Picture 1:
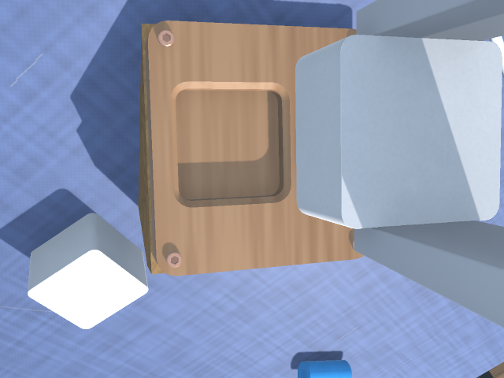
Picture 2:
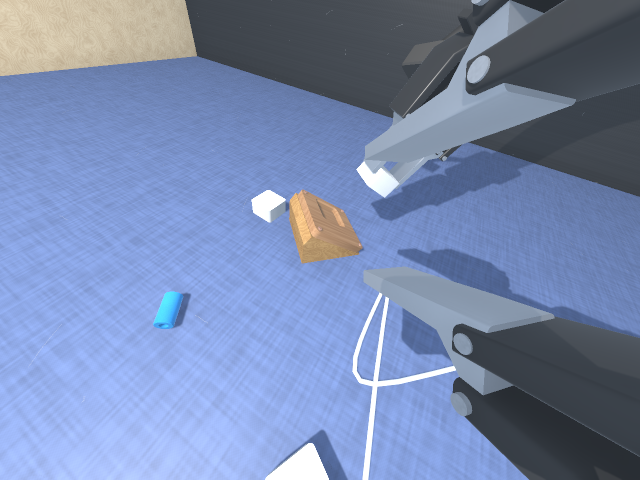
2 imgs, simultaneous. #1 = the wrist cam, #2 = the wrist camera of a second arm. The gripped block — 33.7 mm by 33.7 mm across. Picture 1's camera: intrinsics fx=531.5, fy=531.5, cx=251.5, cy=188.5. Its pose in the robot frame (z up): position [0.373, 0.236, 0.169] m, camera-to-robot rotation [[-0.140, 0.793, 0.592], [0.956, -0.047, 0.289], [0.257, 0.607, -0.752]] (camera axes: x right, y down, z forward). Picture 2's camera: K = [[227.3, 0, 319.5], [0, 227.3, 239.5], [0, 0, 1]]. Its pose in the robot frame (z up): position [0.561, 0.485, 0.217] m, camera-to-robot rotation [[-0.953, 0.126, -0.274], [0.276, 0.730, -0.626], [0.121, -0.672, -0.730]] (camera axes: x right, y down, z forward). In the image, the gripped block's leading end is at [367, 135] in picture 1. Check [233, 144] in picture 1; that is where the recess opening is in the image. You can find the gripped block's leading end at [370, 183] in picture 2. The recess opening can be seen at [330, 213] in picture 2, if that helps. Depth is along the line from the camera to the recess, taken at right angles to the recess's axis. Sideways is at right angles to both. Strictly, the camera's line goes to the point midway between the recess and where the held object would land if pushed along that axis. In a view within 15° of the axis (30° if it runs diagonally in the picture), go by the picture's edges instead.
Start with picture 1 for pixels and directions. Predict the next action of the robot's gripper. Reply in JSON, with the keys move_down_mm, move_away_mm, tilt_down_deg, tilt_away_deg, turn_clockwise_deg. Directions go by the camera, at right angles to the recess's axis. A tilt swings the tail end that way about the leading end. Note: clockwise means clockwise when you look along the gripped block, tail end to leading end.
{"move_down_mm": 0.7, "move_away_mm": -14.0, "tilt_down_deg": 0, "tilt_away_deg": 0, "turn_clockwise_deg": 0}
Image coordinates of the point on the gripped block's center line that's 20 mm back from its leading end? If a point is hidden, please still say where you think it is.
[421, 132]
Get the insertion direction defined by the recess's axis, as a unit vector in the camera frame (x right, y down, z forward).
[-0.29, -0.07, 0.95]
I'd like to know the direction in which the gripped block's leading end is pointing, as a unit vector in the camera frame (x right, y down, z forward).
[-0.29, -0.07, 0.95]
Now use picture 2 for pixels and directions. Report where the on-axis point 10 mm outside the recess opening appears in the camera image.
[335, 207]
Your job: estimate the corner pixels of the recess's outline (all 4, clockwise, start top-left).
[316, 199], [335, 208], [344, 226], [324, 217]
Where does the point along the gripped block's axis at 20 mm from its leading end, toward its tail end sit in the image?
[384, 169]
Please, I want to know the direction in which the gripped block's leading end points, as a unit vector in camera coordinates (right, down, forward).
[-0.63, 0.63, 0.46]
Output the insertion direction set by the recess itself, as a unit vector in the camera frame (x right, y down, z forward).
[-0.63, 0.63, 0.46]
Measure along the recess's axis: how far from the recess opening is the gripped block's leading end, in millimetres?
62 mm
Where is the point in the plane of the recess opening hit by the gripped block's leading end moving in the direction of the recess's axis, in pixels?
[334, 220]
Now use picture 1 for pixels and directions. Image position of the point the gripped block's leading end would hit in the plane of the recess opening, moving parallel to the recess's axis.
[273, 140]
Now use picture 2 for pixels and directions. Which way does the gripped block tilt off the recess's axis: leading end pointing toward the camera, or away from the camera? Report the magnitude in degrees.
0 deg
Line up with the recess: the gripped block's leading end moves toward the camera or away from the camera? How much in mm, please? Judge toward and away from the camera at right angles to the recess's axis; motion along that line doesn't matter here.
away, 9 mm
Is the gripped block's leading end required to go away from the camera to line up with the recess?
yes
